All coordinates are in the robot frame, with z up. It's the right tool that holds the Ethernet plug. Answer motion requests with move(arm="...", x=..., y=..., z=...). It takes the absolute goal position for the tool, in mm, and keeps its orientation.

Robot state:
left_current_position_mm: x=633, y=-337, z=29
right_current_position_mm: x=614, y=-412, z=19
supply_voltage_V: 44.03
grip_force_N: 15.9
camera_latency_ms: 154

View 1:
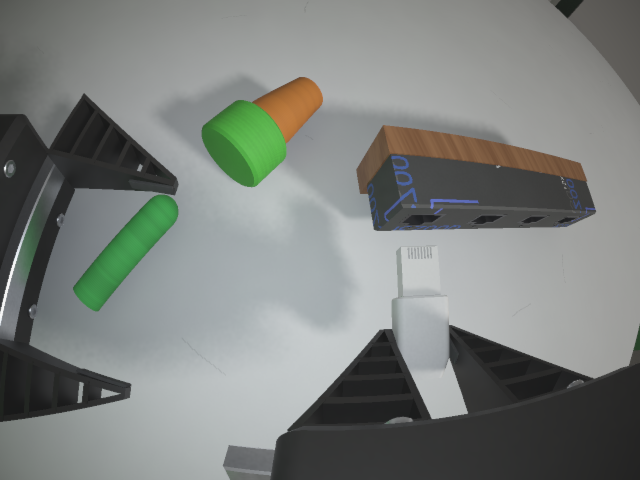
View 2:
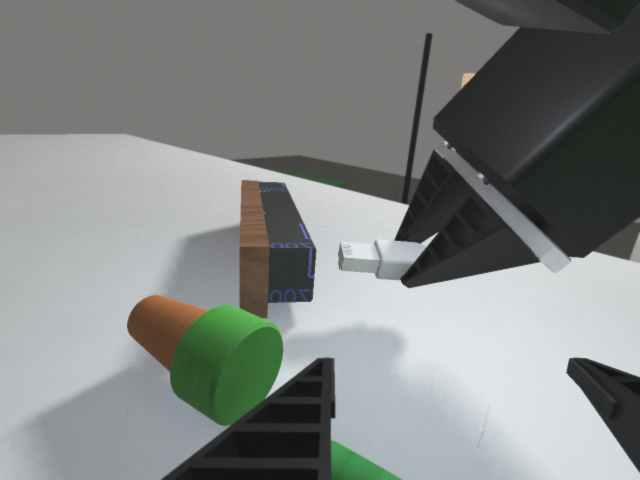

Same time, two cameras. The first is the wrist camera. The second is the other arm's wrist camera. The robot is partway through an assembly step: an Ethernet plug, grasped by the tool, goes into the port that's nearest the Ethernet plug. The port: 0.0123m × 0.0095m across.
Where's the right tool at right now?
x=614, y=-412, z=19
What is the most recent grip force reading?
15.9 N
